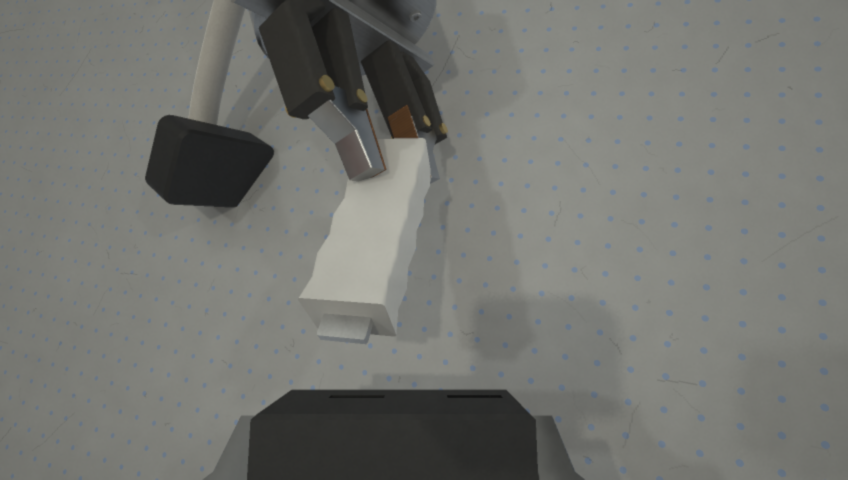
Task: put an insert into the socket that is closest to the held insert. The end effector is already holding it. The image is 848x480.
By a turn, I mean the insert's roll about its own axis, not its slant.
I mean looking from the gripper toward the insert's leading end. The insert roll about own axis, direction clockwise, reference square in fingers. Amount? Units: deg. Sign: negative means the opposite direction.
-26
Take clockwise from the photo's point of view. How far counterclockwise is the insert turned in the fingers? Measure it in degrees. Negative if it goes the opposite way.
-26
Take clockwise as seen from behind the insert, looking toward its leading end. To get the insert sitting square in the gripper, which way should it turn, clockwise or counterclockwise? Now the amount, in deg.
Clockwise, 26 degrees
